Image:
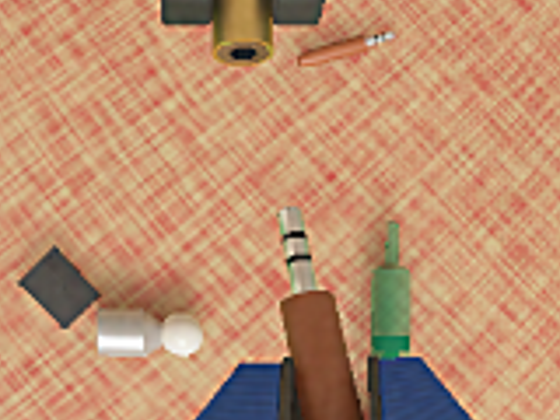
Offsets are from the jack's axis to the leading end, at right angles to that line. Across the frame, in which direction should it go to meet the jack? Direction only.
left
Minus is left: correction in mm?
-4.9 mm
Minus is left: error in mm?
4.9 mm
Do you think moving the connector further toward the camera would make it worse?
No
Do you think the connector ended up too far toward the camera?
No
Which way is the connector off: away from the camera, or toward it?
away
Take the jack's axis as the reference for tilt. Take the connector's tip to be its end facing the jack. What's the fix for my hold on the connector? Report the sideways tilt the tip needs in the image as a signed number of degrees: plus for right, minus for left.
5°
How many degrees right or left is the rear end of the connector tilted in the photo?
5° right.
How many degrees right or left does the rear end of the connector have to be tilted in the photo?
5° left.
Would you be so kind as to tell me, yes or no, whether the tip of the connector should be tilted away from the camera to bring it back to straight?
No
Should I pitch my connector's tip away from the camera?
No.
